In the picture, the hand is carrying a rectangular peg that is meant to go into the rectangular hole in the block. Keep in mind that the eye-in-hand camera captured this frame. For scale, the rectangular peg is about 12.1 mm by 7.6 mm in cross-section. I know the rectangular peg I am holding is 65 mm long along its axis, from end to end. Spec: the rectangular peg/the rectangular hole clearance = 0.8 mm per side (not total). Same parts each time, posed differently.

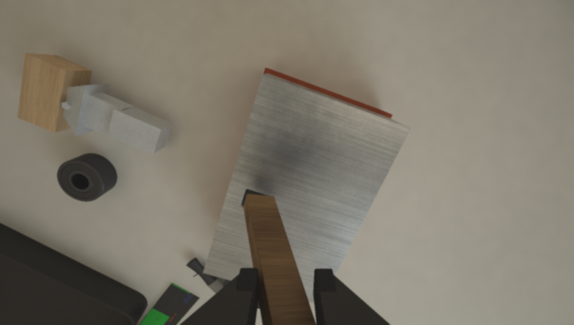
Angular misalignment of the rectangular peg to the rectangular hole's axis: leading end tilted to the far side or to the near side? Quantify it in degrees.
Near side, 9°

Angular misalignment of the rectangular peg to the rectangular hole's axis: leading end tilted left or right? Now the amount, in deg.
Left, 17°

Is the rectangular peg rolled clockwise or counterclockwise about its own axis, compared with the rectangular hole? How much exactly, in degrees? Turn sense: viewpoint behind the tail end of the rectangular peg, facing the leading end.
Counterclockwise, 3°

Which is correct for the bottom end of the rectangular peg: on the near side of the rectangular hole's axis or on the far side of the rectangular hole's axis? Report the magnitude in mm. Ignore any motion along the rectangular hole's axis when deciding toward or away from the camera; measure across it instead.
Near side, 4.9 mm

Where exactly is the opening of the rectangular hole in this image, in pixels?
[257, 202]

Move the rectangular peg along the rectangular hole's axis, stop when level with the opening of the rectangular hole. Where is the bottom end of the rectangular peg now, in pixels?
[260, 193]

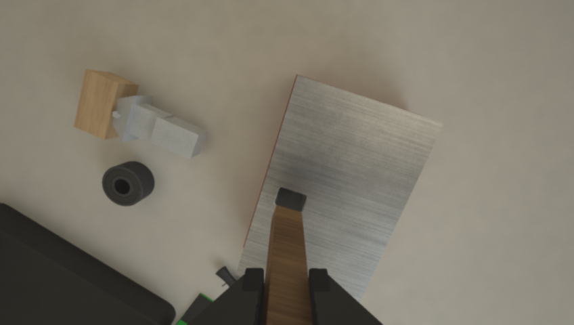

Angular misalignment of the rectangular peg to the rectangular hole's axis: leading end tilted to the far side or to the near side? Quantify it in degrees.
Near side, 5°

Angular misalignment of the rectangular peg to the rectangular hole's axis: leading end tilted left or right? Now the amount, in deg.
Left, 5°

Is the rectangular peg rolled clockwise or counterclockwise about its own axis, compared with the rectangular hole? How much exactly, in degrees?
Clockwise, 1°

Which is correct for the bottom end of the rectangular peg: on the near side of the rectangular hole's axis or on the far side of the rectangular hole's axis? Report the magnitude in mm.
Far side, 4.3 mm

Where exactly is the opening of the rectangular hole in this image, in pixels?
[290, 200]

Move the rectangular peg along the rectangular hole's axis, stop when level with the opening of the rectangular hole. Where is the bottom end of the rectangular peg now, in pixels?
[287, 208]

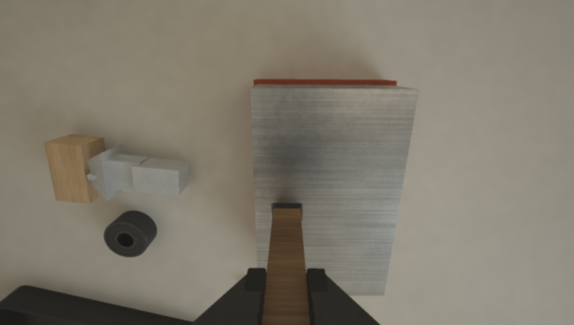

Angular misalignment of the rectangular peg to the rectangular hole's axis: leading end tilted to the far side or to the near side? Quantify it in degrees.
0°

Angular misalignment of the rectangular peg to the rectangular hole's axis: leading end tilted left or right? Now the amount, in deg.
0°

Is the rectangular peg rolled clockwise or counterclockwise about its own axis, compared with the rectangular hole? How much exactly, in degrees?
0°

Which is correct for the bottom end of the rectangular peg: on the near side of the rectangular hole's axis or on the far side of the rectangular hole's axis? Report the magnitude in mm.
0.0 mm

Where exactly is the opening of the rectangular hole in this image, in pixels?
[286, 212]

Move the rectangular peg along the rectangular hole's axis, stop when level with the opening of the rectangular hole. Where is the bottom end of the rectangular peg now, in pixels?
[286, 212]

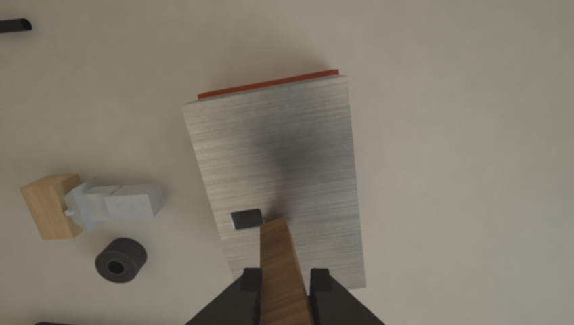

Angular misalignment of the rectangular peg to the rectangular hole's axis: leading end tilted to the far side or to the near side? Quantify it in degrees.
Far side, 10°

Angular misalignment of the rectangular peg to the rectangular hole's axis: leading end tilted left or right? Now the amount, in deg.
Left, 4°

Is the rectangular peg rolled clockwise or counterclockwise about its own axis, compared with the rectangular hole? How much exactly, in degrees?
Counterclockwise, 10°

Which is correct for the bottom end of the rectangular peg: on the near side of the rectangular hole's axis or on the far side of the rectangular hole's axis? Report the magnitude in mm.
Far side, 0.3 mm

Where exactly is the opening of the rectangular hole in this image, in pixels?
[247, 219]

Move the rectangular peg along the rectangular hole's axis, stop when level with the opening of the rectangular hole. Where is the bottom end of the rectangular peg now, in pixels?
[275, 224]

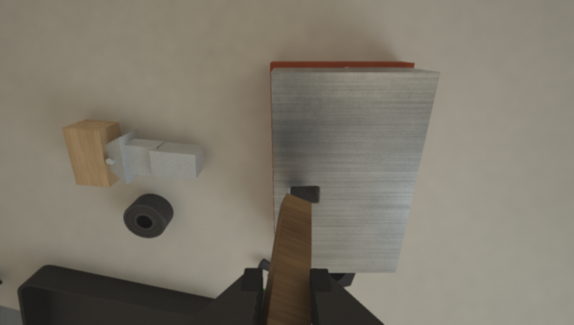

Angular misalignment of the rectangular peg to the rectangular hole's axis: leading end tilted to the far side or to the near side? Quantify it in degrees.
Near side, 5°

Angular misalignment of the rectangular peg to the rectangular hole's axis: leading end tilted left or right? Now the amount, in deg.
Right, 5°

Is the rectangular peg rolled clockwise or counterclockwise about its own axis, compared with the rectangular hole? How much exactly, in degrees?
Clockwise, 23°

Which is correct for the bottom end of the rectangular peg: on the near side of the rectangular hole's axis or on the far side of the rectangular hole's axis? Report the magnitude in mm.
Near side, 1.3 mm

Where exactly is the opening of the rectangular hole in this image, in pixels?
[304, 195]

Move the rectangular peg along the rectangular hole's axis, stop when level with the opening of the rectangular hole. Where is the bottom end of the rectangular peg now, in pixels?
[295, 193]

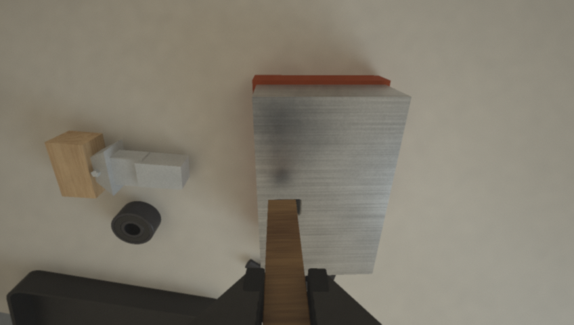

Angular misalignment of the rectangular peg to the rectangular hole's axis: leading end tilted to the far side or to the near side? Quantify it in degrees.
0°

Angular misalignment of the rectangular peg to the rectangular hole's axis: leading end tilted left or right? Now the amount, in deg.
0°

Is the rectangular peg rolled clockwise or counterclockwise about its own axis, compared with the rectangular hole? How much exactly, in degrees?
0°

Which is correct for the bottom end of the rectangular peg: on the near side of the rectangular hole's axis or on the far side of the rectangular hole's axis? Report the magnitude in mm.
Near side, 9.6 mm

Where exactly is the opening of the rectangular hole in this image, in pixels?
[286, 207]

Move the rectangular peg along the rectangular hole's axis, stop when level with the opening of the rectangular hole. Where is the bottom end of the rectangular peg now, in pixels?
[281, 191]

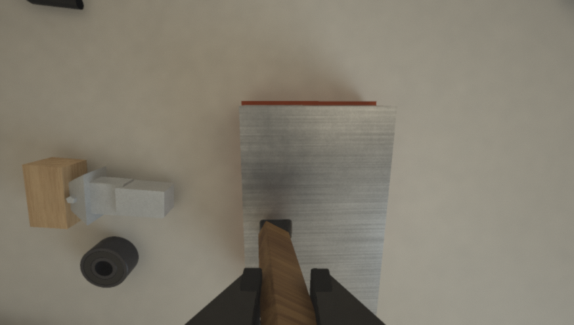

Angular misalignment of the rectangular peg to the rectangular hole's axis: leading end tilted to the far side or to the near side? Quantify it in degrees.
Far side, 7°

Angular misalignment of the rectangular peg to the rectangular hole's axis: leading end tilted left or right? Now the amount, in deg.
Left, 4°

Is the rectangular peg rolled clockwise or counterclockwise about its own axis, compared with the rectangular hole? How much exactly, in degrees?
Clockwise, 30°

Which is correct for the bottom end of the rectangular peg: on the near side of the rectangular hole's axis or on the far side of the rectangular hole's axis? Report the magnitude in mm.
Far side, 1.8 mm

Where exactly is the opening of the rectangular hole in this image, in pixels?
[275, 229]

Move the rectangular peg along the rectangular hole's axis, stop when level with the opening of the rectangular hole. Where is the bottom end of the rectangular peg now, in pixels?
[273, 233]
